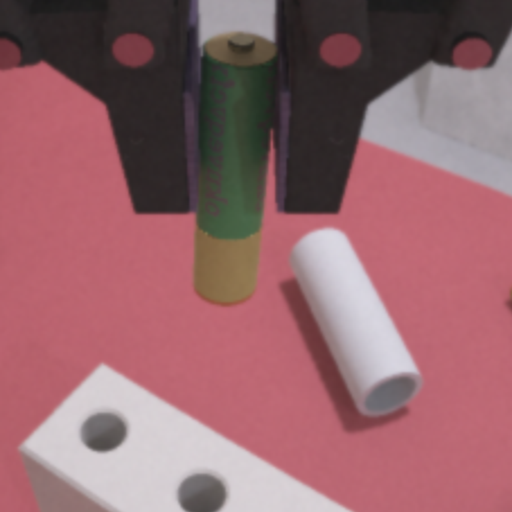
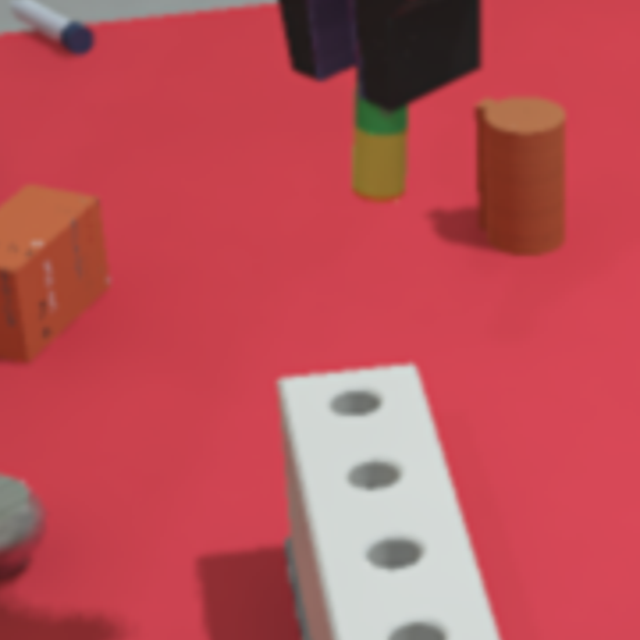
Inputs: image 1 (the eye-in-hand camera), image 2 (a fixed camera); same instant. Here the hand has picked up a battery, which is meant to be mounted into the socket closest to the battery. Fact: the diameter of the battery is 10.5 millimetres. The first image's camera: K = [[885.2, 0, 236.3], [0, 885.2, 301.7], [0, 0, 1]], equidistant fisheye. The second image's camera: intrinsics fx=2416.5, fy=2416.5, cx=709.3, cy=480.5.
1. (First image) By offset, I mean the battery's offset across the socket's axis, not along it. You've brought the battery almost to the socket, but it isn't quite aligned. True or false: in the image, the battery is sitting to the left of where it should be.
False
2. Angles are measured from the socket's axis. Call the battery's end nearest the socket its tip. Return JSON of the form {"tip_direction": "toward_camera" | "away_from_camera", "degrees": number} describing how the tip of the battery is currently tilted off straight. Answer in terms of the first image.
{"tip_direction": "toward_camera", "degrees": 4.3}
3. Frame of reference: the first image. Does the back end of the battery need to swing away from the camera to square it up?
No
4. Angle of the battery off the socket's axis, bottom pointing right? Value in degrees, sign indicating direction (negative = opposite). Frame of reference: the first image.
-2.0
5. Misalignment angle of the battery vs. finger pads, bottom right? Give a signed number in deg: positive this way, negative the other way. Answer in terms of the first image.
-3.4
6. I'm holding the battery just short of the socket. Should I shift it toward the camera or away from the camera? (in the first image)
I should shift it toward the camera.
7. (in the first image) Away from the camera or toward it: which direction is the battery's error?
Away from the camera.
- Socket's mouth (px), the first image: (201, 492)
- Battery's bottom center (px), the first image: (224, 285)
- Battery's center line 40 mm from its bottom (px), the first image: (239, 73)
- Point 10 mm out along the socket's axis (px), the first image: (201, 470)
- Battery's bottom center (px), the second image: (378, 191)
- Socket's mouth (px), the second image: (373, 472)
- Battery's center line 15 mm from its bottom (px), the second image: (381, 121)
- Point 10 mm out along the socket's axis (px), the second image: (371, 433)
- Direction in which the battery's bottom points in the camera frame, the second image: [-0.11, 0.84, 0.53]
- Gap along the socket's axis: 68 mm
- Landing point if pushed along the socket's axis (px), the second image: (393, 476)
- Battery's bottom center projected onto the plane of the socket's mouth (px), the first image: (220, 486)
